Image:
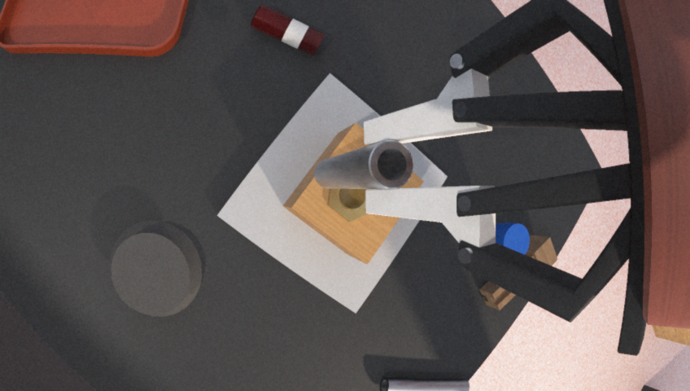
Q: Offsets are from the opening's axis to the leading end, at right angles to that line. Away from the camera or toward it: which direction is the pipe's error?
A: Toward the camera.
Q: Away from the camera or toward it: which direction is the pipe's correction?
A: Away from the camera.
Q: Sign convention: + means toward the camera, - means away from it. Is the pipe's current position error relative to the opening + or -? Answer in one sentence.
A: The error is +.
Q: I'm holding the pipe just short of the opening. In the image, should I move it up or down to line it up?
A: down
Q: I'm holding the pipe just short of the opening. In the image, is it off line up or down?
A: up
